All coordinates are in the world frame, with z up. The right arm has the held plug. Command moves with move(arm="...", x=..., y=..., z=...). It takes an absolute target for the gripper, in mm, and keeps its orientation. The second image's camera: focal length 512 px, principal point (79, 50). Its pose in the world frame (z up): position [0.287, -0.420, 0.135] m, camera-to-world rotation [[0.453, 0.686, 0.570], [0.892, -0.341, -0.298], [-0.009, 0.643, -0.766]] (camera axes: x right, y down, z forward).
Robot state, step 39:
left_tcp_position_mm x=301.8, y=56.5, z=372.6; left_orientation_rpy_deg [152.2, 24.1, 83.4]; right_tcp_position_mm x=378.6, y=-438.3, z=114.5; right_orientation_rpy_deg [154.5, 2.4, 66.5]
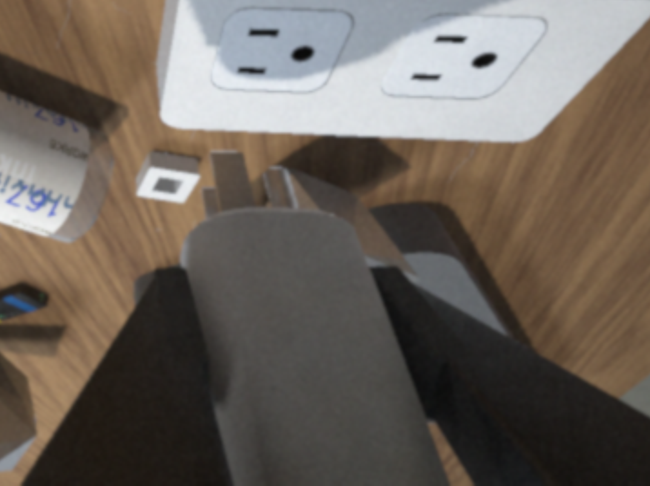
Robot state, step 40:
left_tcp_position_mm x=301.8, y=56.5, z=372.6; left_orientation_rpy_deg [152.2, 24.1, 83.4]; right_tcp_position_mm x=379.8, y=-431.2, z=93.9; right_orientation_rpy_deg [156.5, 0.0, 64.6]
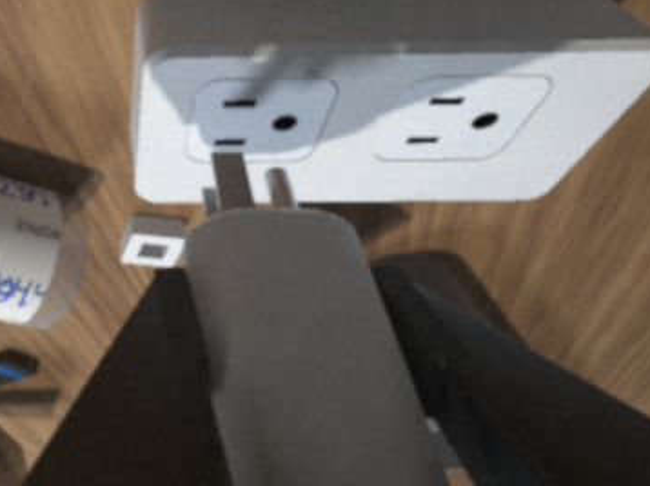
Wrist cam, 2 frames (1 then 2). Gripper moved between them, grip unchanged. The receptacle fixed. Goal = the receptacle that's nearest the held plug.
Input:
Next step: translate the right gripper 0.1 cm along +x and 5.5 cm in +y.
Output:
move(arm="right", x=380.8, y=-376.2, z=93.9)
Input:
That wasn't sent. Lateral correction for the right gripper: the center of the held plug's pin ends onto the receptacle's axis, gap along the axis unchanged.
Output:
move(arm="right", x=381.3, y=-426.0, z=93.9)
